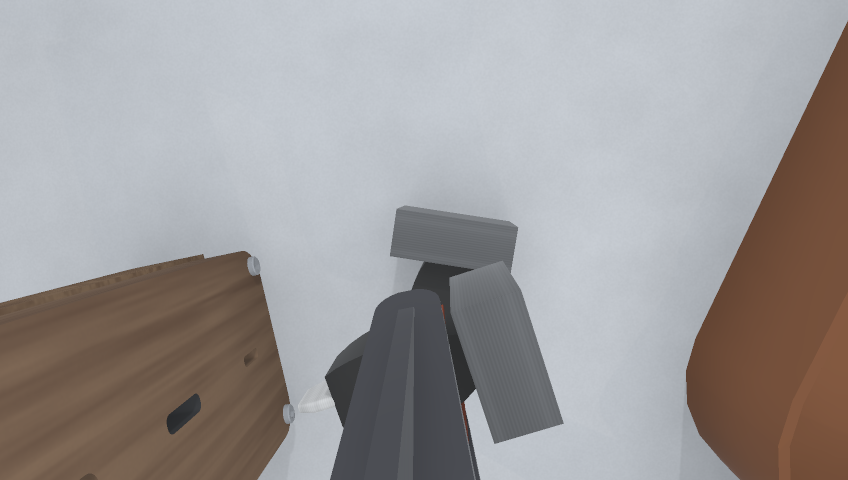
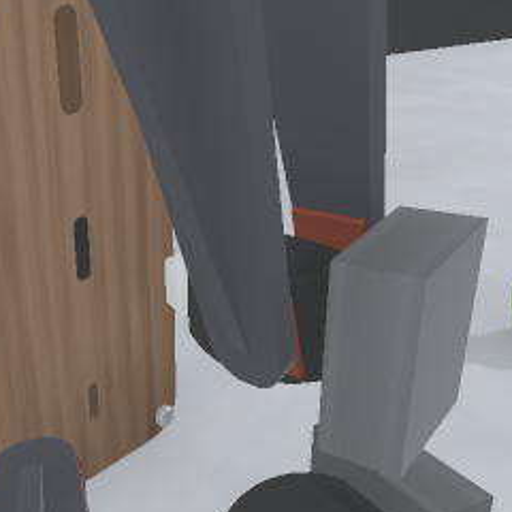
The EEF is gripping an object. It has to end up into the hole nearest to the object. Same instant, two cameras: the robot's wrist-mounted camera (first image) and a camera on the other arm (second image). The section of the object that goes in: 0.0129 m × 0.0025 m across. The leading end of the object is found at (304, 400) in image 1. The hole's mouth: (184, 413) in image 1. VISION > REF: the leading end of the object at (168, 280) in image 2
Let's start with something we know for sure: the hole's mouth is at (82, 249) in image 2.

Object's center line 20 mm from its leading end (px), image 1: (393, 373)
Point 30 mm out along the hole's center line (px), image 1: (318, 388)
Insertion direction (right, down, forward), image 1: [-0.98, 0.20, 0.07]
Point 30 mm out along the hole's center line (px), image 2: (189, 281)
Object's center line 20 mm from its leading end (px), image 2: (263, 303)
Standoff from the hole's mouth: 27 mm
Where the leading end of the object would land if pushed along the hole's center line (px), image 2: (75, 251)
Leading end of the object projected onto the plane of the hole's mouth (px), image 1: (186, 422)
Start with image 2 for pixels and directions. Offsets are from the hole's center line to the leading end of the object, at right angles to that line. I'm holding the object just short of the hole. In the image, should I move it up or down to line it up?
up
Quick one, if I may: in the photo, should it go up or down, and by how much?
Up, 1 mm
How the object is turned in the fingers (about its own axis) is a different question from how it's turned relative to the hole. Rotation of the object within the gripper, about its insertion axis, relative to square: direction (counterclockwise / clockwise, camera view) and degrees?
clockwise, 16.2°
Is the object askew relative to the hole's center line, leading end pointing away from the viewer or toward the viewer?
Toward
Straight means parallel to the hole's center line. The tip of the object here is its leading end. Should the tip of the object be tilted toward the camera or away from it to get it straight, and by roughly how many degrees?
Away from the camera, 5.9°
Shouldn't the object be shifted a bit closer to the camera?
No
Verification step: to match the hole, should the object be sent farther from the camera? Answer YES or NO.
YES
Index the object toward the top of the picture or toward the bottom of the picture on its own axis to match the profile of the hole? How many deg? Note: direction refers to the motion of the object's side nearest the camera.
1.5° up
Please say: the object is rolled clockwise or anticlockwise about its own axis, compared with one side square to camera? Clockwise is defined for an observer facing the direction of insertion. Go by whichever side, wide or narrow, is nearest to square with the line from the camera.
Anticlockwise
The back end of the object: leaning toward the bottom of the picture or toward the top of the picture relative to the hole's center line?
Up
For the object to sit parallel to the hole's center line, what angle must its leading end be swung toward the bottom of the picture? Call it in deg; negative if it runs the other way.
-2.8
